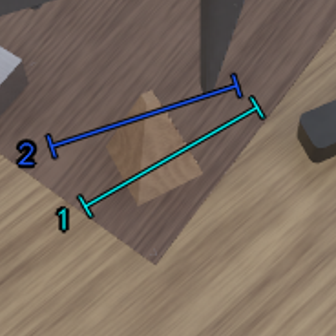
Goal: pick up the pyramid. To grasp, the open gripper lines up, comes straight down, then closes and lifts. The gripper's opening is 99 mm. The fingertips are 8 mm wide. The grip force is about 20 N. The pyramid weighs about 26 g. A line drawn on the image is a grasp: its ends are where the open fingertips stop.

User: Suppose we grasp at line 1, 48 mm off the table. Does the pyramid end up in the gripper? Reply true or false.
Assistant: false
